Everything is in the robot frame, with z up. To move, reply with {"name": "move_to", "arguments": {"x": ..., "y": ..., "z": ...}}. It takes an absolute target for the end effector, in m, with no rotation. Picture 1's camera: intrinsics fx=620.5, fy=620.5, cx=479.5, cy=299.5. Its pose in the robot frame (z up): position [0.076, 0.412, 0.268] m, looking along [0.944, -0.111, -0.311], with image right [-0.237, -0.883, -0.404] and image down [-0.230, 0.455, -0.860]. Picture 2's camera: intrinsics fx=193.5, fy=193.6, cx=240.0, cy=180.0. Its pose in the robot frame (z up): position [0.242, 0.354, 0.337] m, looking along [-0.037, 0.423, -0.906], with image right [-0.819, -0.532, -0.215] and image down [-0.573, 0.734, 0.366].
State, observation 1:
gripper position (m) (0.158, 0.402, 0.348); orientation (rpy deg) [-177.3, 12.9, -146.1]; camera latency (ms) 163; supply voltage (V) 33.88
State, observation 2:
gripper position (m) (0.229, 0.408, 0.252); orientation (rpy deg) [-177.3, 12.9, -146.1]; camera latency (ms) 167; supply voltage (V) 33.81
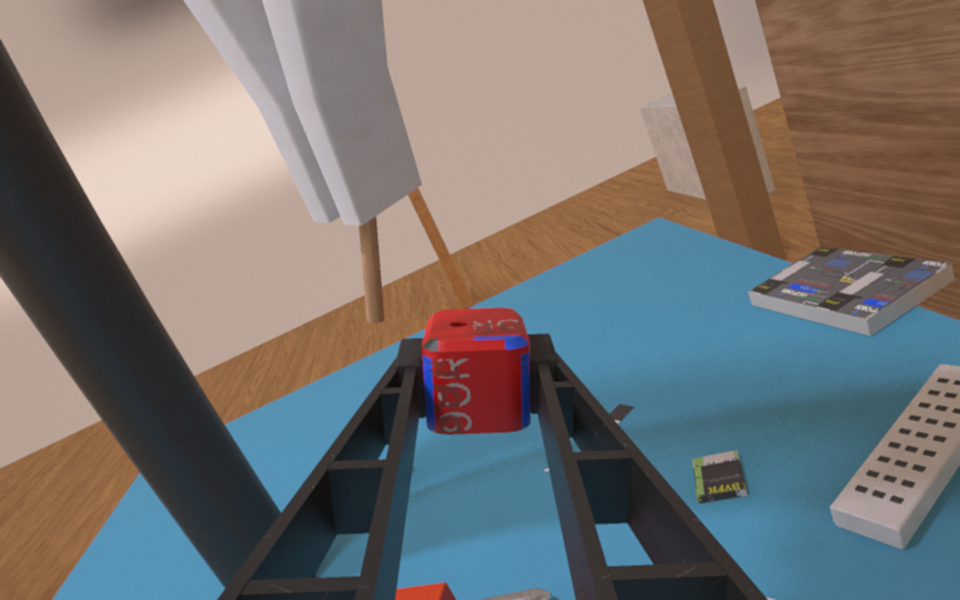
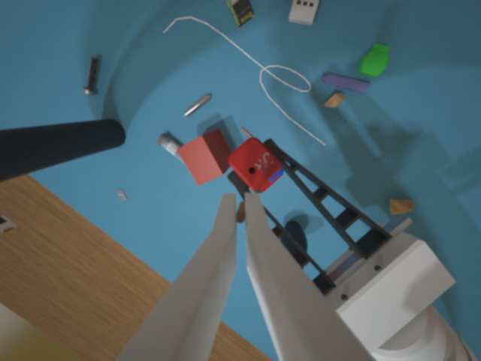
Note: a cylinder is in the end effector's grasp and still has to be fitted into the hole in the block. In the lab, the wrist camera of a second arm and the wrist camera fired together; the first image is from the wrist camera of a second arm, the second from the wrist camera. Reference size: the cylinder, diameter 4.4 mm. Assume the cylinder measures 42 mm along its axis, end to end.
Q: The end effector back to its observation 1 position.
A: {"name": "move_to", "arguments": {"x": 0.158, "y": 0.402, "z": 0.348}}
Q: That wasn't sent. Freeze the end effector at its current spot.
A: {"name": "move_to", "arguments": {"x": 0.229, "y": 0.408, "z": 0.252}}
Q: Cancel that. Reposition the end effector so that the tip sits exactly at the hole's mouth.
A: {"name": "move_to", "arguments": {"x": 0.237, "y": 0.389, "z": 0.239}}
